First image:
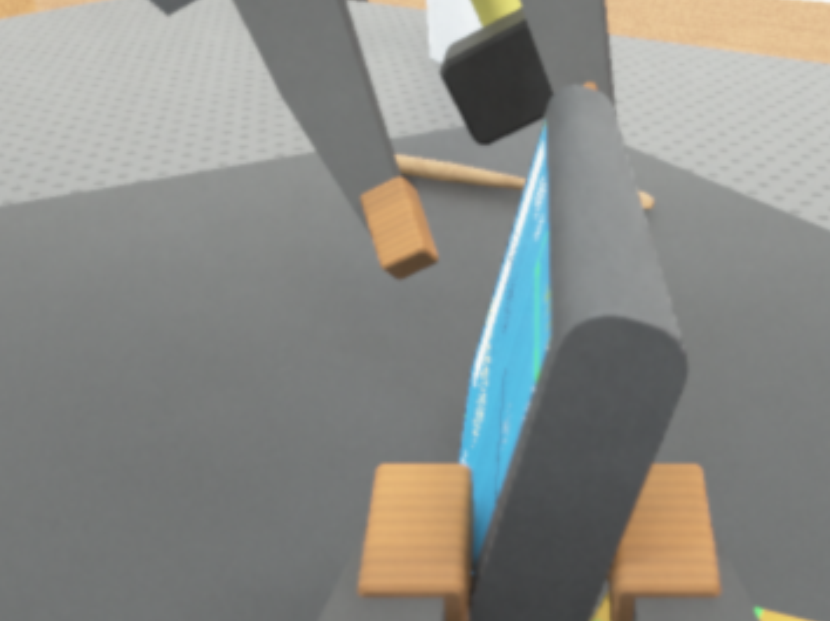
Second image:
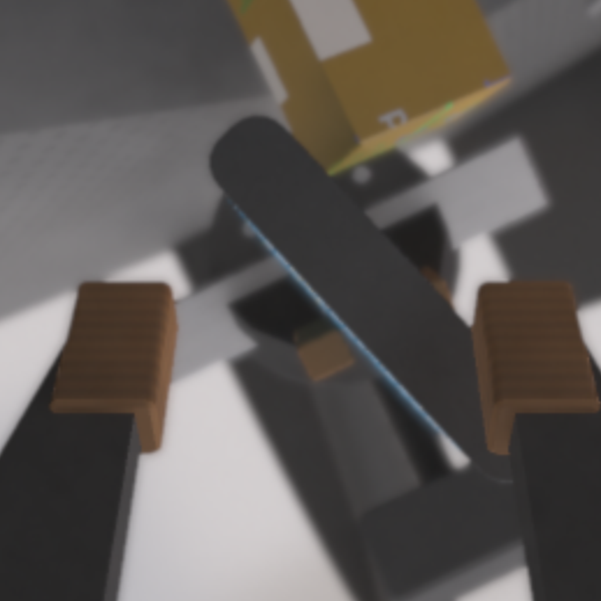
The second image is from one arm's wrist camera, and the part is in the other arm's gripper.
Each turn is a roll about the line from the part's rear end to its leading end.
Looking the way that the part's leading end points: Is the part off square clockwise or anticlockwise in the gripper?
Clockwise

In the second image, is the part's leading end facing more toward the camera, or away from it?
Toward

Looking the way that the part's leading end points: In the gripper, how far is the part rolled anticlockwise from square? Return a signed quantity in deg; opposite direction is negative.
-17

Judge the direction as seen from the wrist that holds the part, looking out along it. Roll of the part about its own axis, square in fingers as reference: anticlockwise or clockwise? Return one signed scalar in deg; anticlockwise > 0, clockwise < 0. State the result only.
-17

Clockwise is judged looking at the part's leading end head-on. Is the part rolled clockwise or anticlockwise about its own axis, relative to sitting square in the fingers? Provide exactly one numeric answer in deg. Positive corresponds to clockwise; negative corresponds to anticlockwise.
-17
